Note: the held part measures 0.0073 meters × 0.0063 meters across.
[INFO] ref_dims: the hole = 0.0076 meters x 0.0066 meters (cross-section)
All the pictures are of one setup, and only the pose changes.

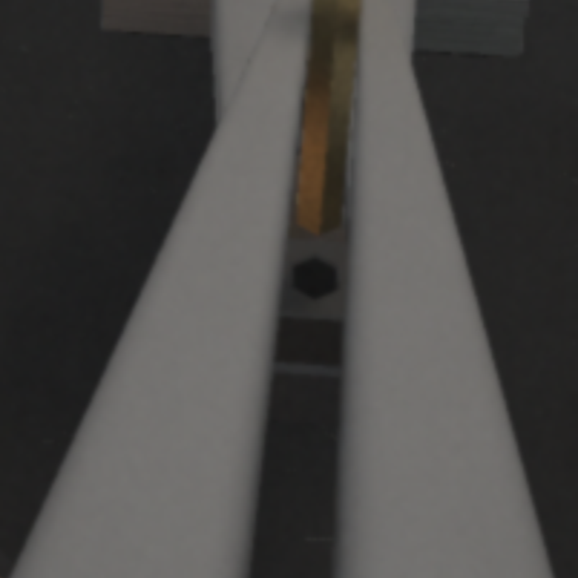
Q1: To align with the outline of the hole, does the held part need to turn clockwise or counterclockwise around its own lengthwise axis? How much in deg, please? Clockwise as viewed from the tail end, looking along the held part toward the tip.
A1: 0°
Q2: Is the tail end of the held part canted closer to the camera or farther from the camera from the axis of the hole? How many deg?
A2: 0°
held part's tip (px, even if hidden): [318, 218]
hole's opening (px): [315, 275]

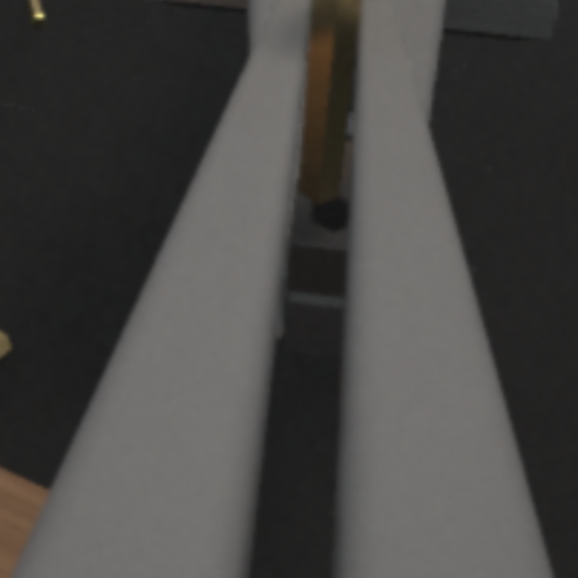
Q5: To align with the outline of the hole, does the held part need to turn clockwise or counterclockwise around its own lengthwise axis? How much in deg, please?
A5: 0°
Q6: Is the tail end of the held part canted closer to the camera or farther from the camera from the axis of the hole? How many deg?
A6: 12° closer
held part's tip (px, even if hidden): [319, 185]
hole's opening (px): [334, 211]

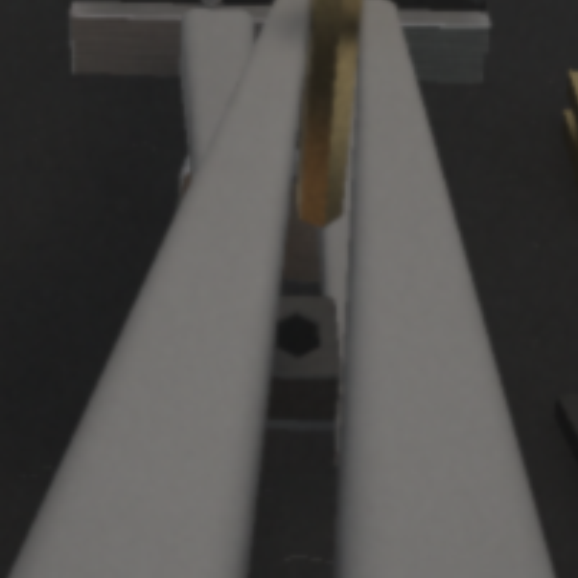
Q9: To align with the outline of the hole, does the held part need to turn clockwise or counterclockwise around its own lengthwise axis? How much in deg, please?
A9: 8° clockwise
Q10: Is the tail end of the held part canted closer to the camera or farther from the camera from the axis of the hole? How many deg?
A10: 2° closer
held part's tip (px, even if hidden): [318, 209]
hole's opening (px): [297, 333]

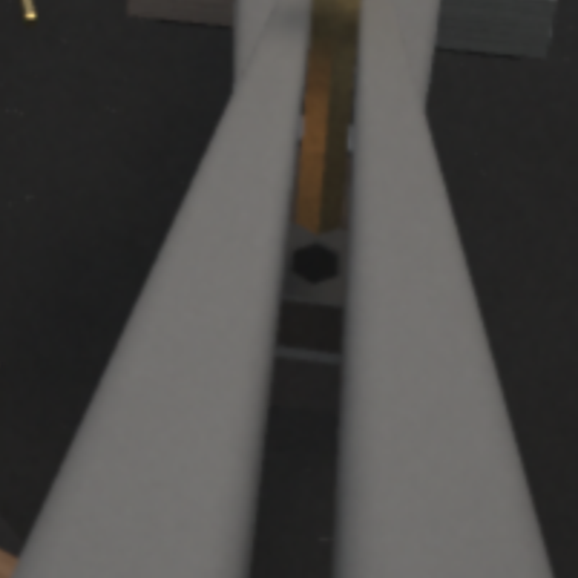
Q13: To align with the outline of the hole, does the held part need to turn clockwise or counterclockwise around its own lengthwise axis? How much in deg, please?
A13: 0°
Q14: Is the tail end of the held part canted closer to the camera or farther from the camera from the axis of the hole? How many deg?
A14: 0°
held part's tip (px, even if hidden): [319, 218]
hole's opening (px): [315, 261]

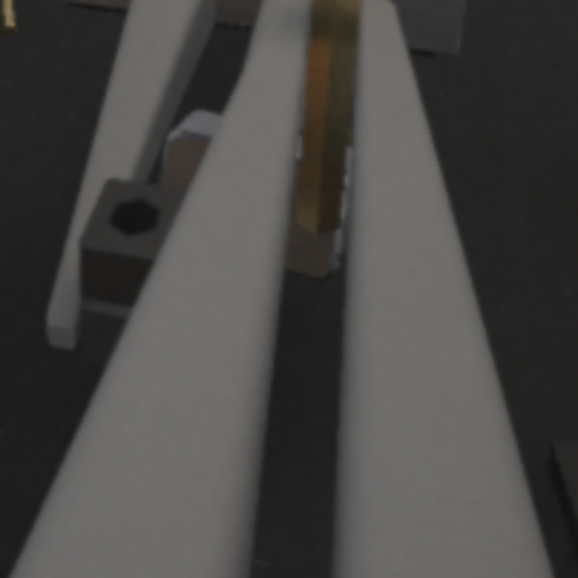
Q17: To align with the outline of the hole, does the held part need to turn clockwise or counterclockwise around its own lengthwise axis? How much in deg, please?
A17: 1° counterclockwise
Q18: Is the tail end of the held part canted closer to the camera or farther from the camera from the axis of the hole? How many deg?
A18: 2° closer
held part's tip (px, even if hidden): [319, 218]
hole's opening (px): [134, 215]
